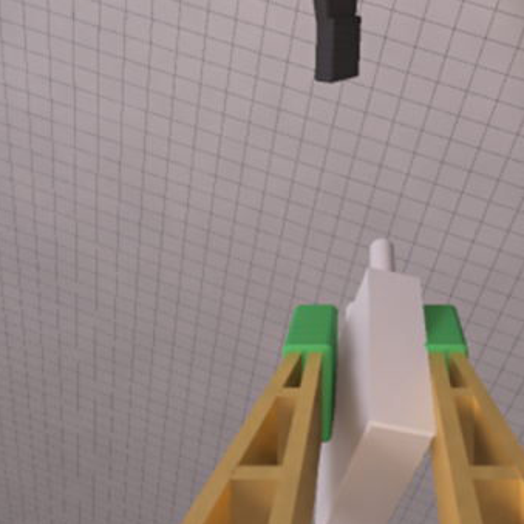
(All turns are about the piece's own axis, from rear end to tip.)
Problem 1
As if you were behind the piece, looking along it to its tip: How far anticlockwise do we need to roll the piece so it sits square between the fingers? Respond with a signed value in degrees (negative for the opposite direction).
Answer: 17
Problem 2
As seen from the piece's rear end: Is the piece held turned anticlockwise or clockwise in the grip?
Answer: Clockwise
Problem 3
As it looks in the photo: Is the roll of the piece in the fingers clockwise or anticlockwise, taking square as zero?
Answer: Clockwise
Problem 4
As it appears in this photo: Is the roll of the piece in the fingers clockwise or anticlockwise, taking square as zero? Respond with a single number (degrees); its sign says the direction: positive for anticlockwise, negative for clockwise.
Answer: -17
